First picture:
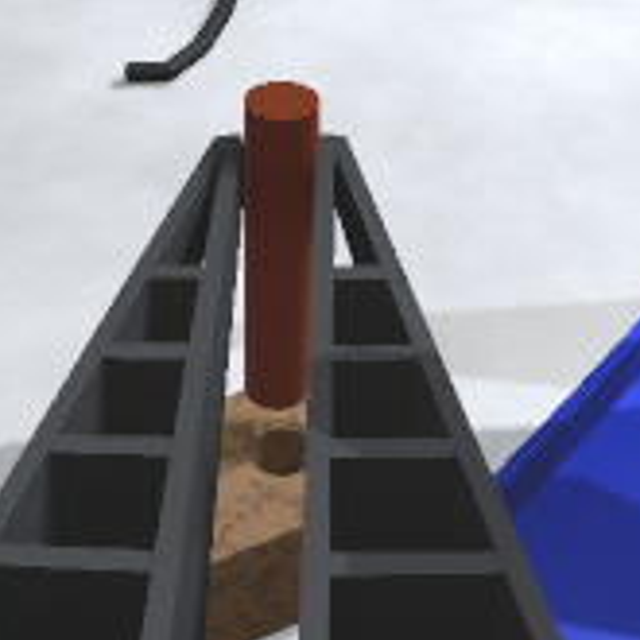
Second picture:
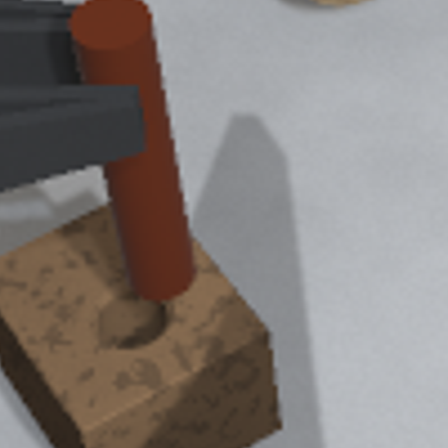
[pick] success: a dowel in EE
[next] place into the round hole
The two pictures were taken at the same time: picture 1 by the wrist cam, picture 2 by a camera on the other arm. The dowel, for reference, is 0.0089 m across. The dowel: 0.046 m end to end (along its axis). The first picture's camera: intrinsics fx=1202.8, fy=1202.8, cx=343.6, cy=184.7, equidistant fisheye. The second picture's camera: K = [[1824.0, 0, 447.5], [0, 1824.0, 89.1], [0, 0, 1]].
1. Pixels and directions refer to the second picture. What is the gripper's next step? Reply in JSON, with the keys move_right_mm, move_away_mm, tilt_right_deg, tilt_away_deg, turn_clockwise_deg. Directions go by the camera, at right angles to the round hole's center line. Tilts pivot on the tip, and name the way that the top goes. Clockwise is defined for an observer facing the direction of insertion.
{"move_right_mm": -4.8, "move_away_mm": 0.1, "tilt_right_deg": 0, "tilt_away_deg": 3, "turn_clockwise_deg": 0}
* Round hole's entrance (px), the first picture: [281, 447]
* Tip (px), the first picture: [276, 387]
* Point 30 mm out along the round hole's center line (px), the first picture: [273, 282]
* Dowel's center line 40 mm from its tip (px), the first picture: [281, 145]
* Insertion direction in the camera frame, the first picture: [0.00, 0.82, 0.57]
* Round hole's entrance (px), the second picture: [131, 315]
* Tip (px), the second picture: [161, 273]
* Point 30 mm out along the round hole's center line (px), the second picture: [98, 158]
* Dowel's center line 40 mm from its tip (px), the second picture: [118, 59]
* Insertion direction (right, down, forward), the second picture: [0.01, 0.71, 0.71]
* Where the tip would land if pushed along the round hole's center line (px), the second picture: [168, 307]
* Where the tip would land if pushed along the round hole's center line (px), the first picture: [278, 423]
